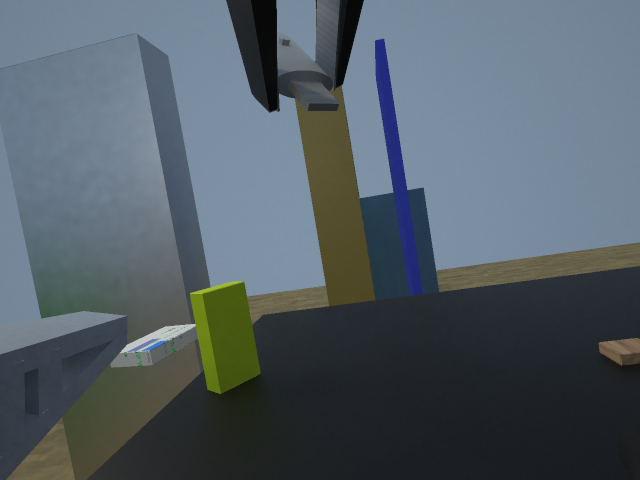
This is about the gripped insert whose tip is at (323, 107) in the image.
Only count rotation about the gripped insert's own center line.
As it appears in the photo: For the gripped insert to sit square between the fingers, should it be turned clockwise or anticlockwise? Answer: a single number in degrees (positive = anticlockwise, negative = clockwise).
16

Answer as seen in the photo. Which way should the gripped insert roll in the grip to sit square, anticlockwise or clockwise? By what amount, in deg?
16 deg anticlockwise

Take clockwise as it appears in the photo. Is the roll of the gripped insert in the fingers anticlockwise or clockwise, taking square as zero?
clockwise

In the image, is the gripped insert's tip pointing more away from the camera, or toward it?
toward

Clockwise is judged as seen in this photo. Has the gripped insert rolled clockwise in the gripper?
yes
